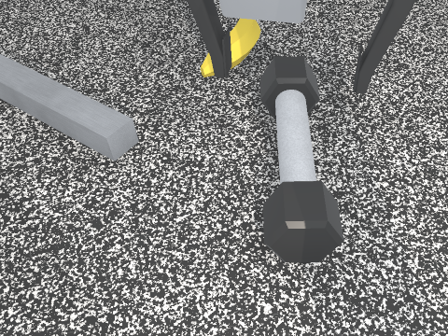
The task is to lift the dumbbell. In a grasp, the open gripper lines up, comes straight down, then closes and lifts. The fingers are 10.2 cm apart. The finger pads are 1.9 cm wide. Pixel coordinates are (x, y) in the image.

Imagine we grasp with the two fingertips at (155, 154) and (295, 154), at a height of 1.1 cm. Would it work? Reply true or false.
false
